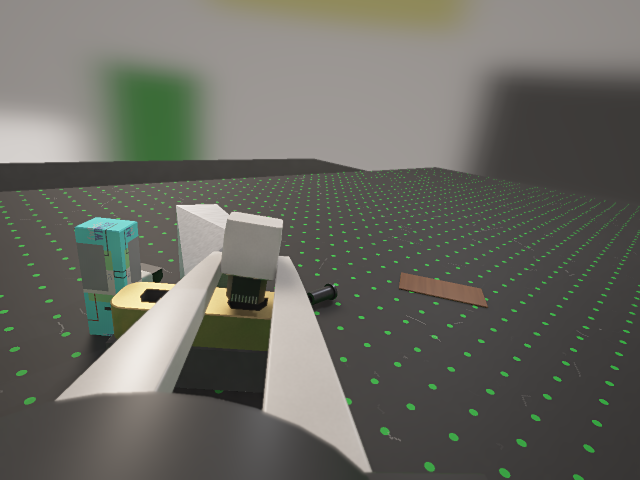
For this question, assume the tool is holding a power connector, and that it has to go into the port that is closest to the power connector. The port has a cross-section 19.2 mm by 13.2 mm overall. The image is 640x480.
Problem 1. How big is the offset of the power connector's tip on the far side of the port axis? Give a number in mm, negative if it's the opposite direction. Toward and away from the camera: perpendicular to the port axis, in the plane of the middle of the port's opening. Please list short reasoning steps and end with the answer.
Lower end at (245, 297), port at (247, 302)
Gap along the axis ≈ 2.3 mm
Pushed straight in, it lands at (245, 301)
Its miss has a component of 1.0 px away from the camera
Scale that way ≈ 1.05 px/mm
Offset = 1.0 / 1.05 = 1.0 mm
Answer: +1.0
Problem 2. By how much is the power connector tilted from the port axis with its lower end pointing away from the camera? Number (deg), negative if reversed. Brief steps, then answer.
If it were straight, the power connector would be seen about 60° from end-on
It's seen about 64° from end-on
Its tail end leans 64 - 60 = 4° away from the camera, so its lower end points toward the camera
Answer: -4
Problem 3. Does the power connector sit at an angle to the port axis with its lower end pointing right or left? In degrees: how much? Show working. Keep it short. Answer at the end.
Lower end at (245, 297)
30 mm back along its center line: (253, 238)
If it were straight, that would be at (247, 239)
The difference has a component of 6.3 px right
At about 2.22 px/mm, that's 6.3 / 2.22 = 2.8 mm
Its tail end leans asin(2.8 / 30) = 5° that way, so its lower end points left
Answer: Left, 5 degrees
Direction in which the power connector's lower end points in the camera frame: [-0.18, 0.94, 0.28]
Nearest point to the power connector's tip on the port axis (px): (247, 298)
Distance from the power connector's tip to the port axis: 1.5 mm
